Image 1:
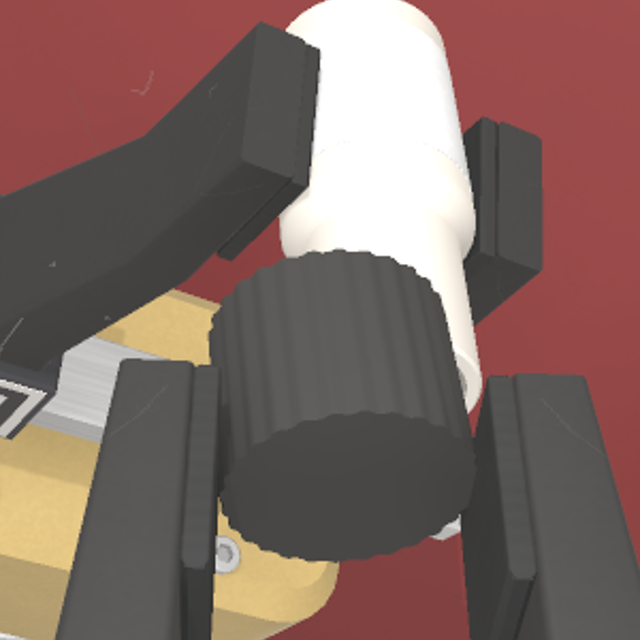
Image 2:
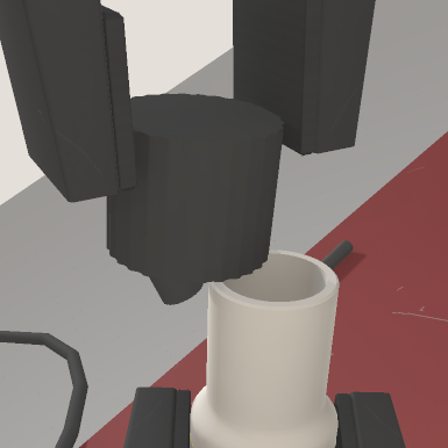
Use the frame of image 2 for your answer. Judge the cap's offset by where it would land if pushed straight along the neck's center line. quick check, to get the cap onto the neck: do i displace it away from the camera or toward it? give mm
toward the camera, 5 mm
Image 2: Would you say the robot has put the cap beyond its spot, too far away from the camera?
Yes
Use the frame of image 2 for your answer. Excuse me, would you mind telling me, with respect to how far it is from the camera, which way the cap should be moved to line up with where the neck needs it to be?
Nearer the camera
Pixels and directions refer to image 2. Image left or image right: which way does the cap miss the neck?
Image left
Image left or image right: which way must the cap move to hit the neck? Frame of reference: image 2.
Image right
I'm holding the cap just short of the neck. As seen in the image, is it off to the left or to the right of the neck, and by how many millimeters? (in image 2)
To the left, 10 mm
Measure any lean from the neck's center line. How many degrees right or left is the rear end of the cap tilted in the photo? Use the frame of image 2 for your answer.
3° right.
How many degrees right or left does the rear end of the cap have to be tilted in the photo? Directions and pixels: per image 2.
3° left.
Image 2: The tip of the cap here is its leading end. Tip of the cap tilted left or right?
Left
